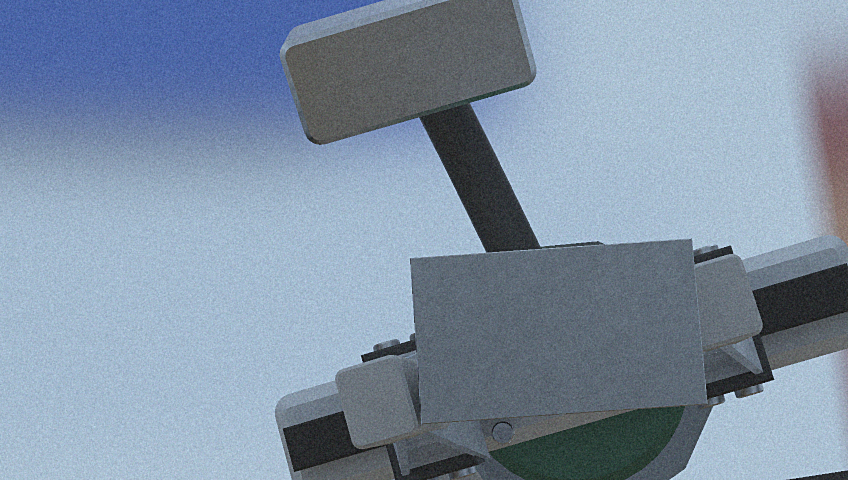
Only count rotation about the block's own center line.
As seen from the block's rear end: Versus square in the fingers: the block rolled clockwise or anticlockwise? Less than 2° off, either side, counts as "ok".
anticlockwise
